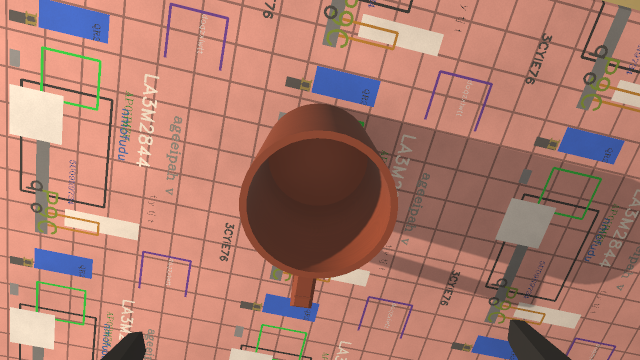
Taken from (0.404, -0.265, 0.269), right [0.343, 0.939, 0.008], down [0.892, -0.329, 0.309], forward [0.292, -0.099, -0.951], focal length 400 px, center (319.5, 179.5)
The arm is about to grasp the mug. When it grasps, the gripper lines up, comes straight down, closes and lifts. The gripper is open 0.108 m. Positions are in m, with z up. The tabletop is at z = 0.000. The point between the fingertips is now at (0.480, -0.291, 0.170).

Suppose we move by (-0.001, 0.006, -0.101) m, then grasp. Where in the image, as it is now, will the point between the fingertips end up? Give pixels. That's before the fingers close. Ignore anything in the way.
(332, 201)

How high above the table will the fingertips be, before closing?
0.069 m

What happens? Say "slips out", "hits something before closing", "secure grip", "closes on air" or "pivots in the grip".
secure grip

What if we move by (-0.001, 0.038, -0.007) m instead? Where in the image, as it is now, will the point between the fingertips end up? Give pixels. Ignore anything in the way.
(442, 279)
